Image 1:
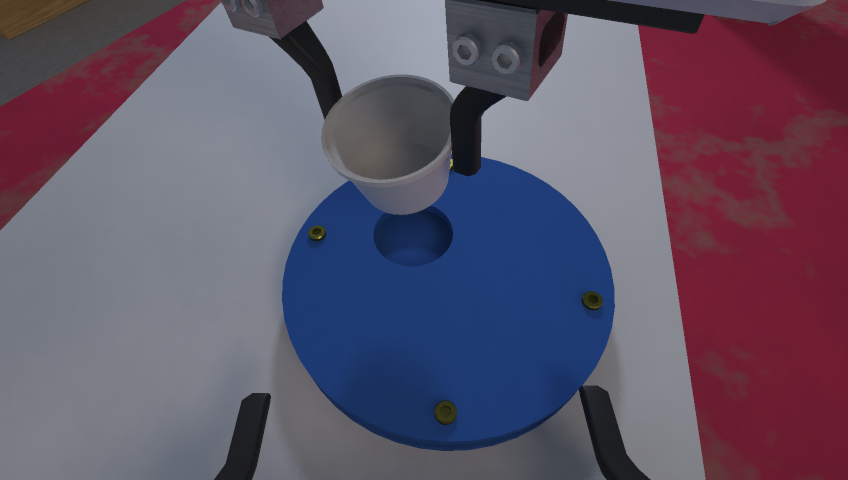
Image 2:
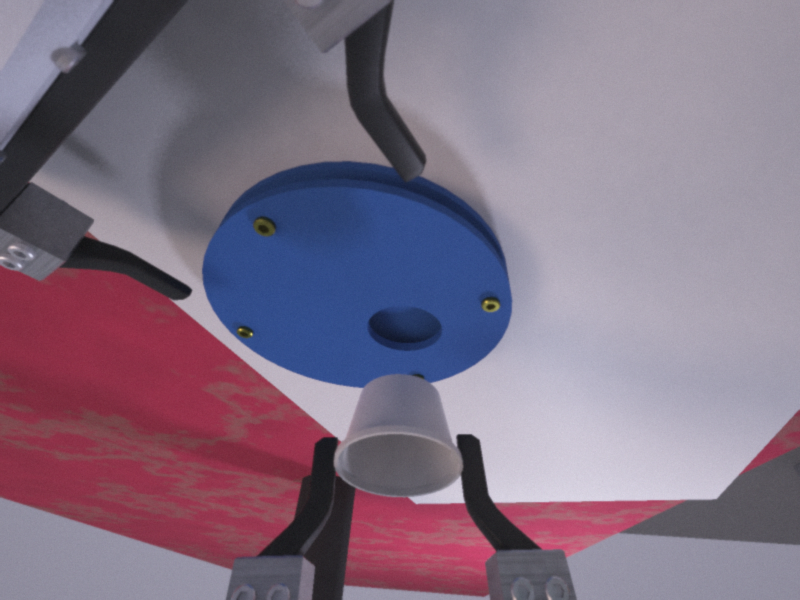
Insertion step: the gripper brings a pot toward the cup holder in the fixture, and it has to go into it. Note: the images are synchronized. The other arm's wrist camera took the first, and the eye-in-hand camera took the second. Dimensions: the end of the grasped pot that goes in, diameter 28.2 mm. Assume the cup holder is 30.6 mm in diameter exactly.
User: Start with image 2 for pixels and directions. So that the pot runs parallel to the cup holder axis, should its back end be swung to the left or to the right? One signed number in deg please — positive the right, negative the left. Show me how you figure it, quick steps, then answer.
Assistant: Leading end at [400, 400]
20 mm back along its center line: [398, 454]
If it were straight, that would be at [396, 459]
The difference has a component of 1.8 px to the right
At about 3.2 px/mm, that's 1.8 / 3.2 = 0.6 mm
Its back end leans asin(0.6 / 20) = 2° that way, so its leading end points to the left
Answer: -2

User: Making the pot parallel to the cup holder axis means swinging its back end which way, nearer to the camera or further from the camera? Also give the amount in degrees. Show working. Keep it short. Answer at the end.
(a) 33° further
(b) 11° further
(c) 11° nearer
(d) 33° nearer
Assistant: If it were straight, the pot would be seen about 64° from end-on
It's seen about 53° from end-on
Its back end leans 64 - 53 = 11° nearer to the camera, so its leading end points further from the camera
Answer: b

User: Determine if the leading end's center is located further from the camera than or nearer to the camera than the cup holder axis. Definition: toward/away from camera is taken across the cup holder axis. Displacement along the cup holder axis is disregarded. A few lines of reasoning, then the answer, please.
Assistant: Image 2: leading end at [400, 400], cup holder at [404, 330]
Image 1: leading end at [405, 177], cup holder at [413, 232]
Let g be the gap along the axis, d the offset away from image 2's camera, and s the offset to the right in image 2
s ≈ 0.1 mm
In image 2 it looks 24.7 mm out along the axis: 0.81 g + 0.59 d = 24.7
In image 1 it looks -1.4 mm across the axis (right is positive): 0.6 d - 0.8 s = -1.4
Solving: g = 32.1 mm, d = -2.2 mm
Answer: nearer
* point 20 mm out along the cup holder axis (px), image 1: [410, 198]
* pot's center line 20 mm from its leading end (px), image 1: [392, 135]
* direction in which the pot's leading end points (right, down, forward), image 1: [0.14, 0.46, 0.88]
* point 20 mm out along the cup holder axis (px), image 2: [401, 373]
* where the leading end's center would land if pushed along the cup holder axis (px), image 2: [405, 327]
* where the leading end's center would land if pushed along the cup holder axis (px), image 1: [409, 236]

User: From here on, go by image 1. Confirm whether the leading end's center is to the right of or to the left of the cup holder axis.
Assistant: left
